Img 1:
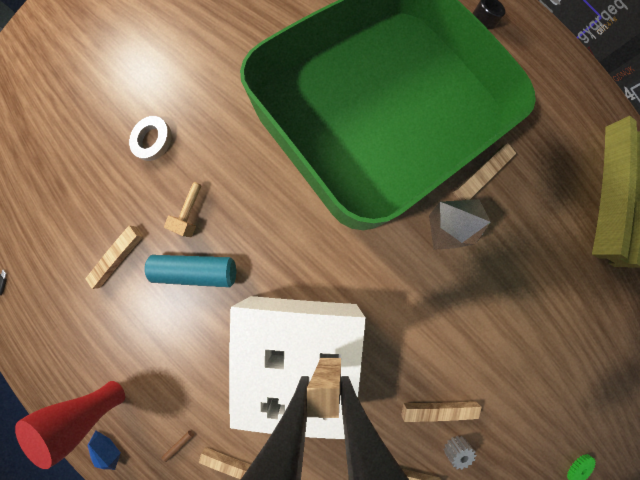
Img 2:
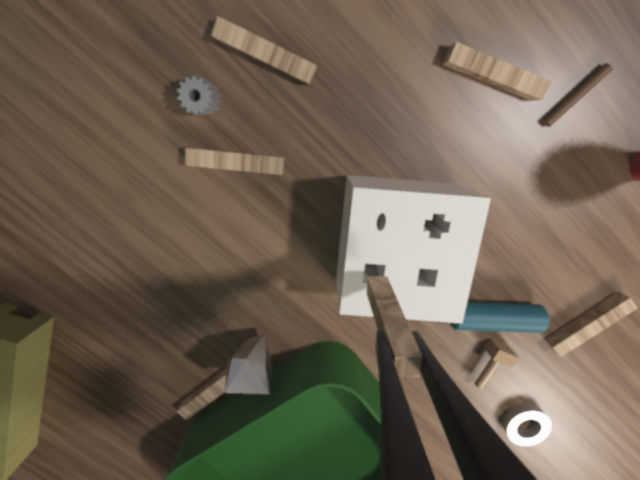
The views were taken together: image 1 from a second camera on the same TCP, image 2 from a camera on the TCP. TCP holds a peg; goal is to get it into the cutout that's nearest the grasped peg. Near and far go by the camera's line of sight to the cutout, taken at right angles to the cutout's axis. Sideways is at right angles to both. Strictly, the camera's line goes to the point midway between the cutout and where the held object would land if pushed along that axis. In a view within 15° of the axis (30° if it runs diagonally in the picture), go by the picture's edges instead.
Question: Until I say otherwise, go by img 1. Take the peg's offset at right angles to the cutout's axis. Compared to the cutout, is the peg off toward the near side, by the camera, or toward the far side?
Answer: Toward the near side, 1.8 mm.
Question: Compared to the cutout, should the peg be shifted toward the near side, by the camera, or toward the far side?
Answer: Toward the far side, 1.8 mm.
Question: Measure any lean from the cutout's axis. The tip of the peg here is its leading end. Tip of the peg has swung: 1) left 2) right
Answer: 2
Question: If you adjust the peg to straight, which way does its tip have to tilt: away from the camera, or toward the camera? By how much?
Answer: Toward the camera, 8 degrees
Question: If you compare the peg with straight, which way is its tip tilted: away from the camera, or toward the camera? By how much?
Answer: Away from the camera, 8 degrees
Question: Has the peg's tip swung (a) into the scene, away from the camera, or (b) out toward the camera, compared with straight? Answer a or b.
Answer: a
